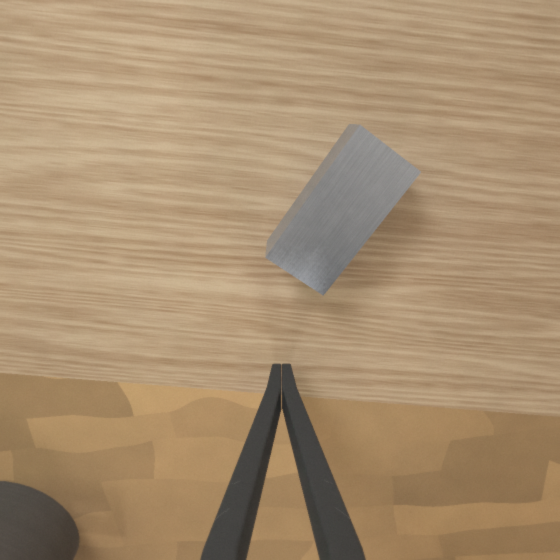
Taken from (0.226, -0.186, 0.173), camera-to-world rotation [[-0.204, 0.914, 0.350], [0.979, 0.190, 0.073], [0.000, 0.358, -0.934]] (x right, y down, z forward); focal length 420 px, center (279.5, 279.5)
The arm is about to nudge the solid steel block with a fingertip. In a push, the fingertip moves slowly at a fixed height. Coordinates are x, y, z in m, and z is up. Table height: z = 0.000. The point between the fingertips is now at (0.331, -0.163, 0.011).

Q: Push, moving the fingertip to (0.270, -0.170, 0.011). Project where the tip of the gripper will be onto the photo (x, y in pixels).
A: (296, 244)

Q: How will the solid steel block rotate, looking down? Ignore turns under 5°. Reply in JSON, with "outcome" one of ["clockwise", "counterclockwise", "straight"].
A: {"outcome": "clockwise"}
